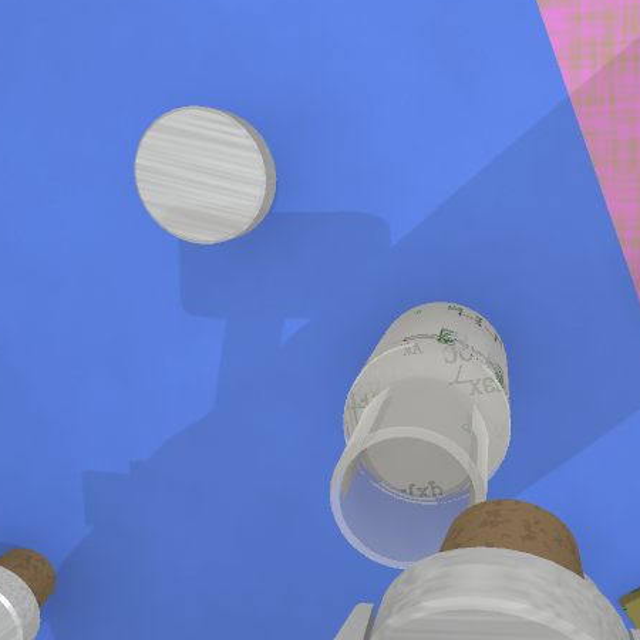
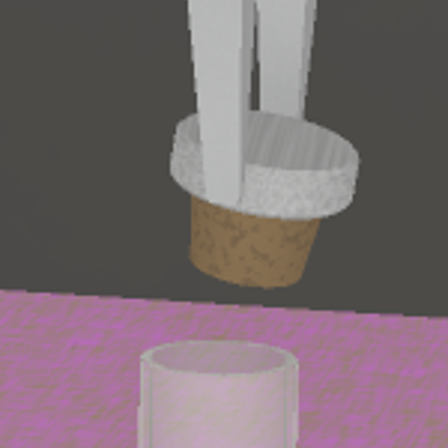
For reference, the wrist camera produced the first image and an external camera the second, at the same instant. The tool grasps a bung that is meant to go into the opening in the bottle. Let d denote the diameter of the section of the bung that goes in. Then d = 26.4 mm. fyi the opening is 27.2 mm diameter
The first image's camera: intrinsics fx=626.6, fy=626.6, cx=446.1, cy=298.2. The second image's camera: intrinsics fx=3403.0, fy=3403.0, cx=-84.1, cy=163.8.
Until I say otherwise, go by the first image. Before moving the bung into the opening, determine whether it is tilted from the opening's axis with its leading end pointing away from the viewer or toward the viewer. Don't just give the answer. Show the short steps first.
Leading end at (511, 552)
10 mm back along its center line: (506, 600)
If it were straight, that would be at (513, 591)
The difference has a component of 10.6 px away from the viewer
At about 5.57 px/mm, that's 10.6 / 5.57 = 1.9 mm
Its tail end leans asin(1.9 / 10) = 11° that way, so its leading end points toward the viewer
Answer: Toward

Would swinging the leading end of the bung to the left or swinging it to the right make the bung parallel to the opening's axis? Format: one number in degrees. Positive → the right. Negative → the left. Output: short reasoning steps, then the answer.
Leading end at (511, 552)
10 mm back along its center line: (506, 600)
If it were straight, that would be at (513, 591)
The difference has a component of 6.0 px to the left
At about 6.42 px/mm, that's 6.0 / 6.42 = 0.9 mm
Its tail end leans asin(0.9 / 10) = 5° that way, so its leading end points to the right
Answer: -5

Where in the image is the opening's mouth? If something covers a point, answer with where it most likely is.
(407, 501)

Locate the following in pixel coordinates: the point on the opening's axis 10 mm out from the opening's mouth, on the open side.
(399, 530)

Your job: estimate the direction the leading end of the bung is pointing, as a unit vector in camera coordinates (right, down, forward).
[0.18, -0.38, 0.91]

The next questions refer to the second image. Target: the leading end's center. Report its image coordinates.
(245, 265)

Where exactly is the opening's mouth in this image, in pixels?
(219, 357)

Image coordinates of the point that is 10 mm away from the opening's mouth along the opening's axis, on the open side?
(219, 308)

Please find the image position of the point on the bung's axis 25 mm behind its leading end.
(266, 150)

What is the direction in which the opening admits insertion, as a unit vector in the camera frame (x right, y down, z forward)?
[0.00, 0.98, 0.18]

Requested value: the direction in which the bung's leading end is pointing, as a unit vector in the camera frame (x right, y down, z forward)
[-0.14, 0.93, 0.33]

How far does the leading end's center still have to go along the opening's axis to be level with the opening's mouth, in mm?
14.6 mm

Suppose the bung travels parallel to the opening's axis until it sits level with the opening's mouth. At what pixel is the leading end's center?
(244, 336)

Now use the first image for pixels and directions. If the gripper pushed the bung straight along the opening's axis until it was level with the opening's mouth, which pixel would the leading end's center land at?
(509, 506)

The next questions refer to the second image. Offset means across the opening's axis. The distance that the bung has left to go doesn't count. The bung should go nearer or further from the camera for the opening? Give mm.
Nearer, 19.5 mm.

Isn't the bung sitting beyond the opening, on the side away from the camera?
Yes
